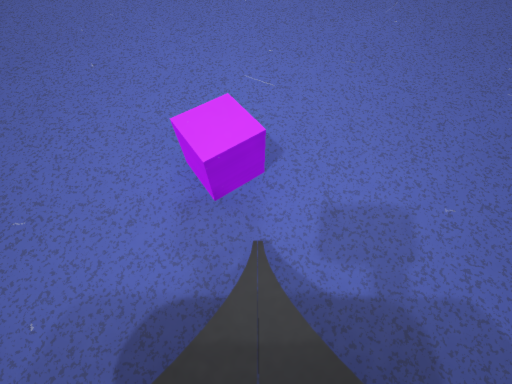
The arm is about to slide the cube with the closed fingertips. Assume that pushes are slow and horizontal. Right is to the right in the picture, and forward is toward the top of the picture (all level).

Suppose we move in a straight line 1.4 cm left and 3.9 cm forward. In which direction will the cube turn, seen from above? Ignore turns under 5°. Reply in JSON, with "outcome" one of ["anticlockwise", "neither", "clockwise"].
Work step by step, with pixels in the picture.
The push goes from (257, 243) to (232, 175).
In the picture, it goes mostly up.
The center of mass is at (221, 147). Projected to the push's height, it's at (223, 161).
The push's line passes through the center of mass.
Pushing up, through the center of mass, slides it with almost no turn.
Answer: {"outcome": "neither"}

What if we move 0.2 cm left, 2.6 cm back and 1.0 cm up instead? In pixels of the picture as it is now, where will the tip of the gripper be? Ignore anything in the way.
(253, 301)

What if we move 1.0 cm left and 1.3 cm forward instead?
(236, 218)
